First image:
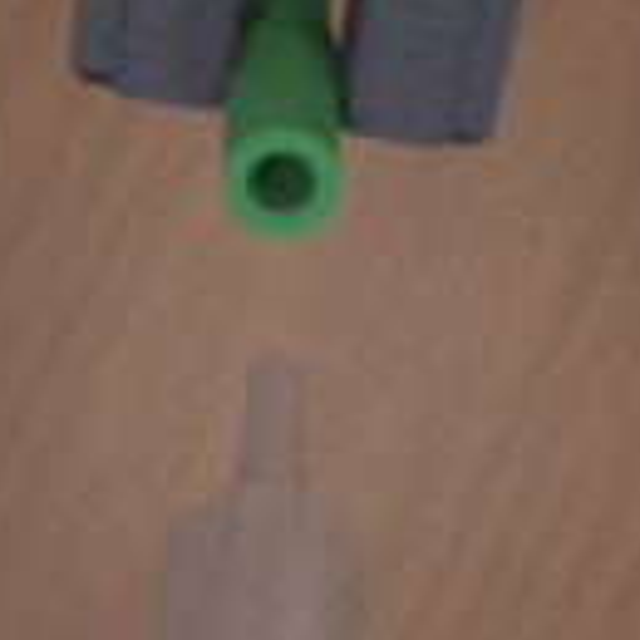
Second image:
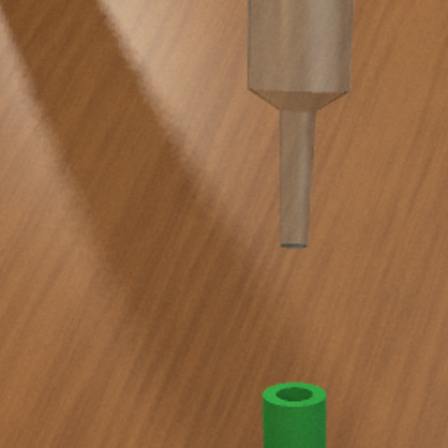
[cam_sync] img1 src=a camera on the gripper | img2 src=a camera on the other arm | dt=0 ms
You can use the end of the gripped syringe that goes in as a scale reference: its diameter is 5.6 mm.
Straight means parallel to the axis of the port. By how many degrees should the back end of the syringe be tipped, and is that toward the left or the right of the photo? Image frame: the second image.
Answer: 2°, toward the left.
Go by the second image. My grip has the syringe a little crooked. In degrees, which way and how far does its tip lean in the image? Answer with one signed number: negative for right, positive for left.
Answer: 2°
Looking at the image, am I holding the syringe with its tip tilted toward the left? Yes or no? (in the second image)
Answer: Yes
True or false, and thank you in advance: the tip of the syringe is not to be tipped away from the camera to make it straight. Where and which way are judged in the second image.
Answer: False
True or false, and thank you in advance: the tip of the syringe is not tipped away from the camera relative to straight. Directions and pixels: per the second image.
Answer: True
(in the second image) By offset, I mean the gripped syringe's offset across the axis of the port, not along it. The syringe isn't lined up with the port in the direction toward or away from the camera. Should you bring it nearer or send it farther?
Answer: Nearer
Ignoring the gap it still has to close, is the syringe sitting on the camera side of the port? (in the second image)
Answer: No
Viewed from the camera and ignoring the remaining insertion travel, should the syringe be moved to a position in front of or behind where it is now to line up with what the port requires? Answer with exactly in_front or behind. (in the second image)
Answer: in_front
